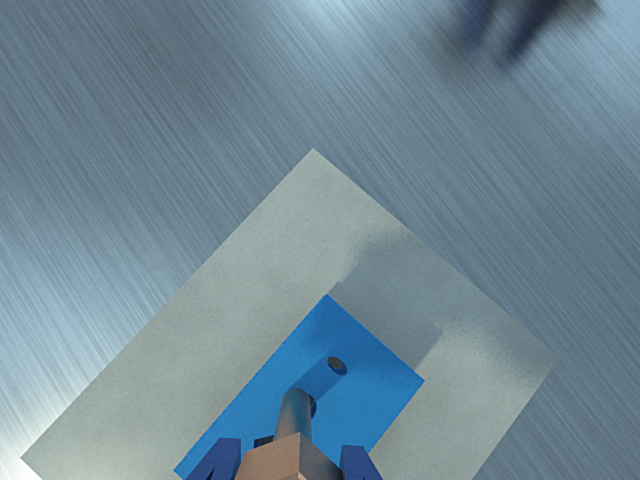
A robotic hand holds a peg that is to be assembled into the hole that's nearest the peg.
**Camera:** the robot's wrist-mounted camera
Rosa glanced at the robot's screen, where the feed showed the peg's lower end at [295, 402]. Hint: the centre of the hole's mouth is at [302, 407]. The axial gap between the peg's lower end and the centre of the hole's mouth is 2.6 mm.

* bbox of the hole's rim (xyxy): [288, 392, 316, 423]
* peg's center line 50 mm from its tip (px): [290, 464]
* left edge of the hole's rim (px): [288, 408]
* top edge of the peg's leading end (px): [296, 387]
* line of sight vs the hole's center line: 13°
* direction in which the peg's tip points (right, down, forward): [-0.04, 0.14, 0.99]
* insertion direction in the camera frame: [-0.04, 0.17, 0.98]
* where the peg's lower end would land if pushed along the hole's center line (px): [295, 400]
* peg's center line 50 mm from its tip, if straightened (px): [292, 456]
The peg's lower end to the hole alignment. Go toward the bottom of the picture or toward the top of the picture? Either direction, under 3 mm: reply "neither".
neither
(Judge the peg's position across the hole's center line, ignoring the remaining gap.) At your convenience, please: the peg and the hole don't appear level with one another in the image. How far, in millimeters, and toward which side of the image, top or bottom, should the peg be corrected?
Toward the bottom, 2.3 mm
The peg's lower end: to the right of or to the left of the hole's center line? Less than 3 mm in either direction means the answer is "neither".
neither
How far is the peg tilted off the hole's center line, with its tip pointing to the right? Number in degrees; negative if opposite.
0
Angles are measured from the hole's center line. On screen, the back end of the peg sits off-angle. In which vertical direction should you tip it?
Up
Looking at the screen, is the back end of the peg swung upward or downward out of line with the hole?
downward
